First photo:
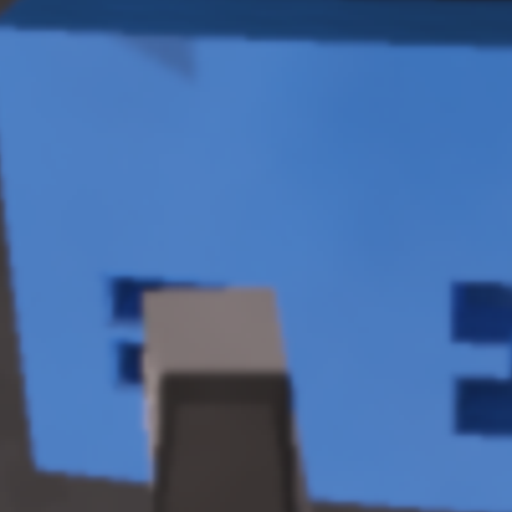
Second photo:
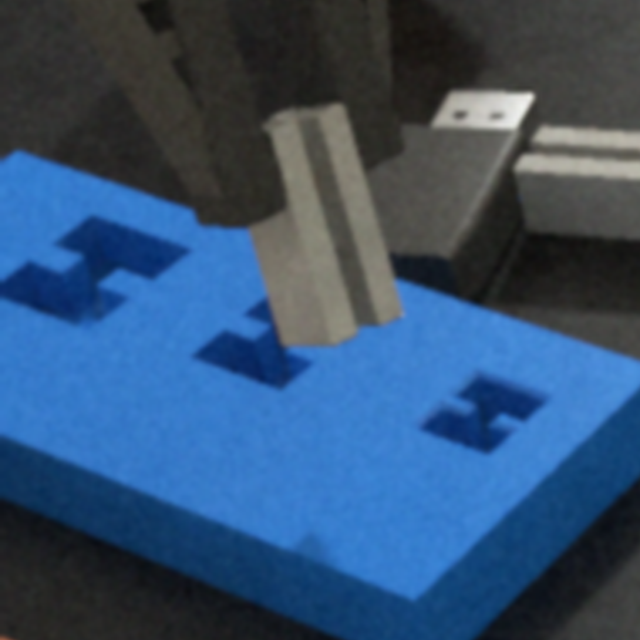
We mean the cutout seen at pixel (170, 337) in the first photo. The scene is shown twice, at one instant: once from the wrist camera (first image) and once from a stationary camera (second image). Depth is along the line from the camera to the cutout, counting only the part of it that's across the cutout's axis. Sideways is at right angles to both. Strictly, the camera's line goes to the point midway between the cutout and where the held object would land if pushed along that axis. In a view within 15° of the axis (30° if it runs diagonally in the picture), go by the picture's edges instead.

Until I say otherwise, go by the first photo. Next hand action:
Tilt the held H-shaped peg's back end 25 deg left, pivoting on its tip. Roll it 6 deg counterclockwise, as seen from its back end. Move the held H-shaped peg 2.3 mm left and 12.5 mm farther from the camera. Then push it straight in.
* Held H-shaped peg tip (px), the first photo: x=207, y=334
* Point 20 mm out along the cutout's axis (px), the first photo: x=90, y=456
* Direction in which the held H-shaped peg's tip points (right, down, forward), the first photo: [-0.09, -0.43, 0.90]
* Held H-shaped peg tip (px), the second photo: x=344, y=332
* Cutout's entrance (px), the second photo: x=482, y=411
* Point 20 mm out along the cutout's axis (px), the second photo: x=449, y=272
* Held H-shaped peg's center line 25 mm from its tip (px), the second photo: x=281, y=119
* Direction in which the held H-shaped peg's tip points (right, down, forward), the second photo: [0.24, 0.96, 0.14]
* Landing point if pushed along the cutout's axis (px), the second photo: x=371, y=438
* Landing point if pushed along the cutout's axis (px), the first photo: x=261, y=248
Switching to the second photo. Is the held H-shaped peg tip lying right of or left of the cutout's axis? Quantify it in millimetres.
Left, 12.7 mm
